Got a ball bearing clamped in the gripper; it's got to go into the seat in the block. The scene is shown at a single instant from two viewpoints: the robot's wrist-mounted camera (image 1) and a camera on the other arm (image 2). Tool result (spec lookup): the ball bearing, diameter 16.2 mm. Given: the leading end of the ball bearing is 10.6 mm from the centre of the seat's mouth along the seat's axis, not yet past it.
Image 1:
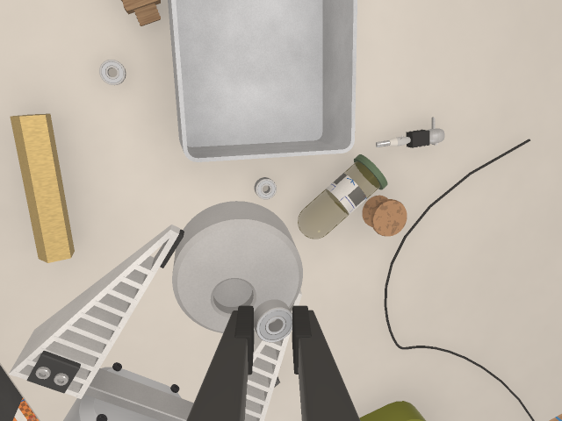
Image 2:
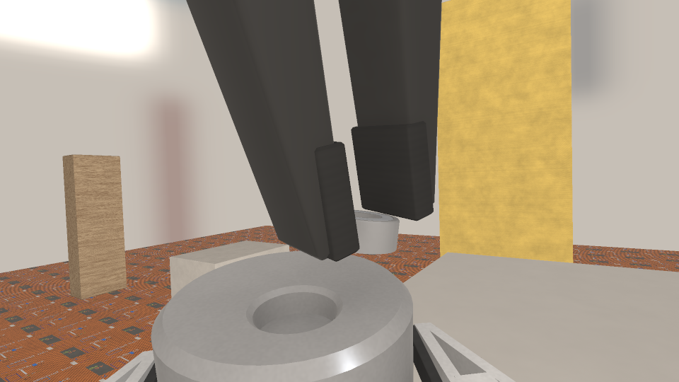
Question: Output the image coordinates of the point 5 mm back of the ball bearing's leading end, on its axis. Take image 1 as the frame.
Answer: [274, 323]
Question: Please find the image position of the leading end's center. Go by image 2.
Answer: [358, 244]
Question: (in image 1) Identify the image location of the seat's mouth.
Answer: [233, 298]
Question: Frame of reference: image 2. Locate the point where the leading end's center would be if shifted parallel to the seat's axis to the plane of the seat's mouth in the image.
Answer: [360, 290]
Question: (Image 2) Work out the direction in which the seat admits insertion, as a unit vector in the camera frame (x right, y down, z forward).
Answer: [0.04, 0.98, 0.18]
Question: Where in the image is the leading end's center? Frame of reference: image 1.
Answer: [270, 316]
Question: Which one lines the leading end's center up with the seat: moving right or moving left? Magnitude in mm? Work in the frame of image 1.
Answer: 13.8 mm left
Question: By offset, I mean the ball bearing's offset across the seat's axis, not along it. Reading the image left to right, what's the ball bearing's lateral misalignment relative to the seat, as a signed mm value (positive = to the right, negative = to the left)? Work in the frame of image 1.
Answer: +13.8 mm
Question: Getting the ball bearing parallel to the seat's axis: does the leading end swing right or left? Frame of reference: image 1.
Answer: right
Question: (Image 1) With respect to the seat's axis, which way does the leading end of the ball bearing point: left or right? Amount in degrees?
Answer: 10 deg left
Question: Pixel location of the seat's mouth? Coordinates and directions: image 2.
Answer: [295, 306]
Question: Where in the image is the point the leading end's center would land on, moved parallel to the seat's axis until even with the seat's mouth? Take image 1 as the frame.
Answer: [267, 302]
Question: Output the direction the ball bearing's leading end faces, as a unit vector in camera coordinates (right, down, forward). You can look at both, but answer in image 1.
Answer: [-0.33, -0.34, 0.88]
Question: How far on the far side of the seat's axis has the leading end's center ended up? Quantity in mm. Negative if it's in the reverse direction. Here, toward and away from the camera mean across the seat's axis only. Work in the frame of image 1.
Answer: 5.5
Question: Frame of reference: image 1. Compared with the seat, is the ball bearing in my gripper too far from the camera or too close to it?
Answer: It's too far from the camera.
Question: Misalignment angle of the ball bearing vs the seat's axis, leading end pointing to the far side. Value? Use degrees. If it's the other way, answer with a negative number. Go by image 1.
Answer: -1
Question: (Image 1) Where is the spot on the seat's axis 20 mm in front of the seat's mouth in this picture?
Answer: [236, 326]
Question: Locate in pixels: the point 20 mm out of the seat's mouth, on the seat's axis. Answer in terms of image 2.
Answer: [288, 210]
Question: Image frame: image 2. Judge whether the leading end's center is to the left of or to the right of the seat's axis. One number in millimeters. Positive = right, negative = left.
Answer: 13.9
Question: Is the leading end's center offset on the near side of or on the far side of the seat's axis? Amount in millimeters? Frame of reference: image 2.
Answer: 5.4 mm to the far side
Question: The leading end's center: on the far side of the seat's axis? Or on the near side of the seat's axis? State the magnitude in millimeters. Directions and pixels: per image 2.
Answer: 5.4 mm to the far side
